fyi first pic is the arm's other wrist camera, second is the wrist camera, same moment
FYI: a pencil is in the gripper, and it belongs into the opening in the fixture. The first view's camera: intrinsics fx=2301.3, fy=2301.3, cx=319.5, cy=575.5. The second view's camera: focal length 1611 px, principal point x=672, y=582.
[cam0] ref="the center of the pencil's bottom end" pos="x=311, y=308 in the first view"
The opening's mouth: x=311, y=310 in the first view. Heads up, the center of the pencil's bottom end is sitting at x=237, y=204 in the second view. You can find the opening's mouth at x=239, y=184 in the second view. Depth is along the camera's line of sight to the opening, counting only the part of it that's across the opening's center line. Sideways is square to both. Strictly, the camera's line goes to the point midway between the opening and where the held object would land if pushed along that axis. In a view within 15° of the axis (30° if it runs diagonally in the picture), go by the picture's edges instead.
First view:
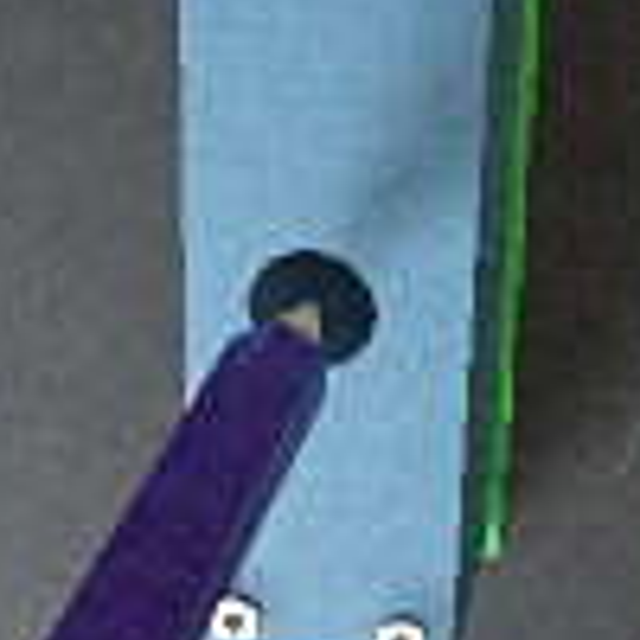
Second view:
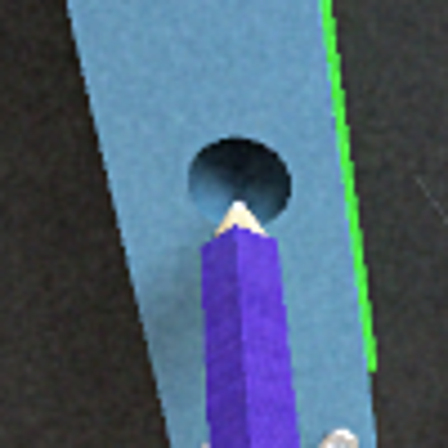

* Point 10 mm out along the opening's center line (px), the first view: x=291, y=355
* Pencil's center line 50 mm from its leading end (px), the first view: x=176, y=553
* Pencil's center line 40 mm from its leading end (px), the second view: x=250, y=380
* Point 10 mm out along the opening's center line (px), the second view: x=240, y=220
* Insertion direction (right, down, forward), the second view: [-0.20, -0.65, 0.73]
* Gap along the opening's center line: 2.5 mm
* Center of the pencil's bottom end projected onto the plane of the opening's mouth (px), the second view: x=237, y=195
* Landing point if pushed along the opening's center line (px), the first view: x=316, y=297
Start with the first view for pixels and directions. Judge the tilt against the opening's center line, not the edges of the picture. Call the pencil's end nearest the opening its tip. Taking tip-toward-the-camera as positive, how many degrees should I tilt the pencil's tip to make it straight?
2 degrees
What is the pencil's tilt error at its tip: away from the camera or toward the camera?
The tip is off by 2° away from the camera.
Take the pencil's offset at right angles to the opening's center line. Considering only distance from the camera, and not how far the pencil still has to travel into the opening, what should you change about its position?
Move it farther from the camera
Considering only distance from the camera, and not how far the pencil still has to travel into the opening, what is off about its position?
It is too close to the camera
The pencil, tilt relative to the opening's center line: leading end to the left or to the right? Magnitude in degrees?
Right, 2°
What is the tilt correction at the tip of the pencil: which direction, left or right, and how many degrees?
Left, 2°
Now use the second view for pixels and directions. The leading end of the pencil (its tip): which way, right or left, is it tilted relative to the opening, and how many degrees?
Left, 2°
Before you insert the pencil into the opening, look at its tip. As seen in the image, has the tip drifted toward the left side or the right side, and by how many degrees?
The left side, 2 degrees
